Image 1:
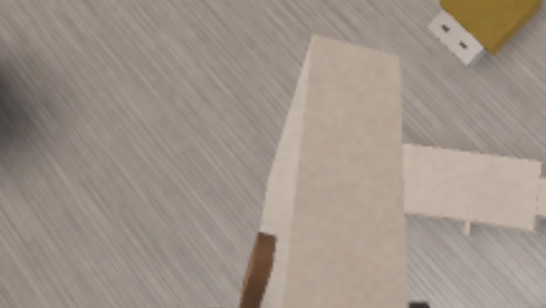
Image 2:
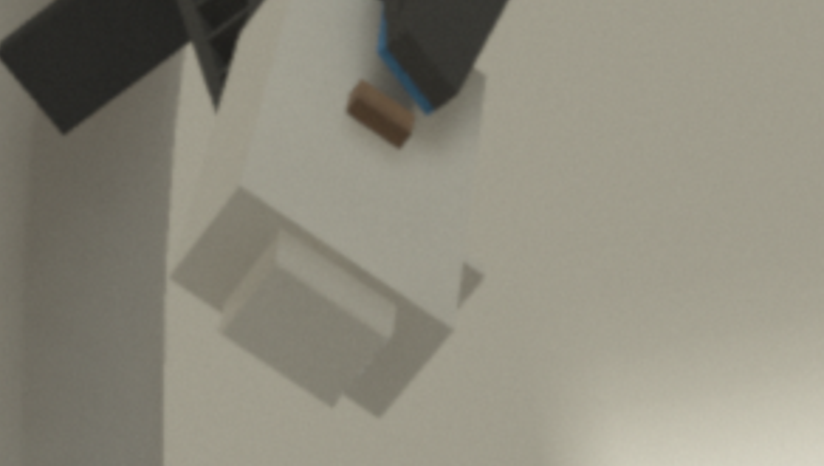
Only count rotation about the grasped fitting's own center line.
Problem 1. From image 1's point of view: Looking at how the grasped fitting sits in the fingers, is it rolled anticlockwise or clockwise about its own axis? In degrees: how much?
Clockwise, 17 degrees
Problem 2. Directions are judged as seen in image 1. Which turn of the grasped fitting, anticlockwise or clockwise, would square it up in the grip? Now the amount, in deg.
Anticlockwise, 17 degrees
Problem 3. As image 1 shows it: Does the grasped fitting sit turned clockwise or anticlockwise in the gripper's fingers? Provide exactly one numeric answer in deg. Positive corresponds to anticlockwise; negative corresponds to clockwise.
-17
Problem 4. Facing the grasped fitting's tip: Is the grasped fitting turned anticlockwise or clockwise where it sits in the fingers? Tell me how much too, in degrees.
Anticlockwise, 17 degrees
